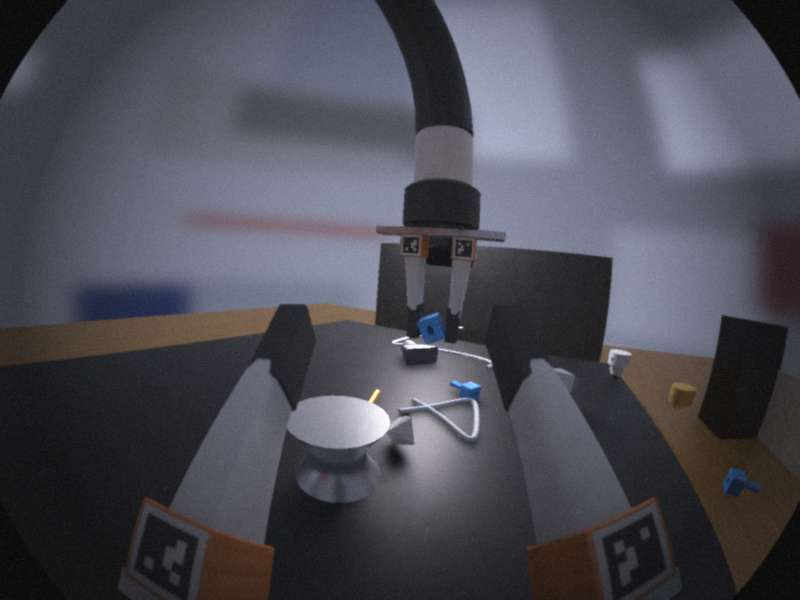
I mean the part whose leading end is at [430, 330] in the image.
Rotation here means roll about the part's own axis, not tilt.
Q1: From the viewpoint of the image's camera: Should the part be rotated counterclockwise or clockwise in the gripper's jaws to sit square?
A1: Clockwise
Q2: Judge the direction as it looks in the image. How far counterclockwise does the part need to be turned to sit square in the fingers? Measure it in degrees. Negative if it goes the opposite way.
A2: -26.2
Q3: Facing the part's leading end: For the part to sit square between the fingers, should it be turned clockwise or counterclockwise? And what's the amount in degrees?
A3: 26.2 degrees clockwise
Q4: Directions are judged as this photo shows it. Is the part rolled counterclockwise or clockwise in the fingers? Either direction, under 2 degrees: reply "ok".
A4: Counterclockwise
